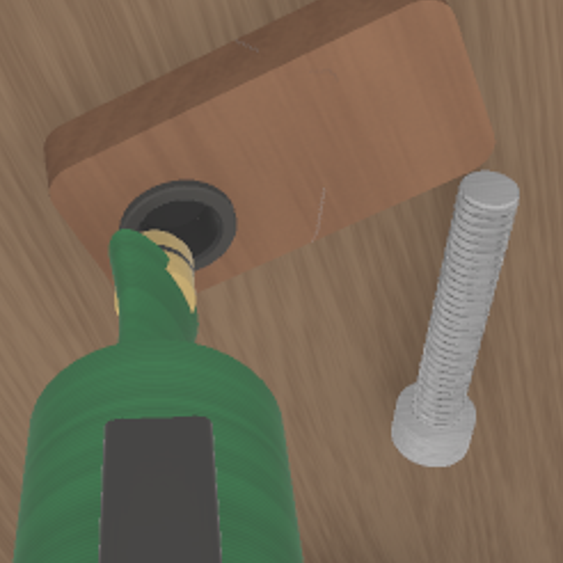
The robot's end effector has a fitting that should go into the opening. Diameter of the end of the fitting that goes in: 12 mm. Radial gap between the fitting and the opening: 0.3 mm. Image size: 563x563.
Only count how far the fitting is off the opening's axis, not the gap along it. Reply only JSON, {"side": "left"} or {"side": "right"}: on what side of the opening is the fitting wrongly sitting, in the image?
{"side": "left"}
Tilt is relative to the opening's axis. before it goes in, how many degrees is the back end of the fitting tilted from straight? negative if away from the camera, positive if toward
+10°
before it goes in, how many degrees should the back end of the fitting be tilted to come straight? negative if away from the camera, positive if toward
-10°
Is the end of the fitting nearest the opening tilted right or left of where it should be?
right
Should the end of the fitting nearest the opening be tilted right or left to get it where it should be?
left
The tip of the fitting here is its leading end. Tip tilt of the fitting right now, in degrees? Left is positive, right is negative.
-6°
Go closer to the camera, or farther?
Closer.
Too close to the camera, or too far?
Too far.
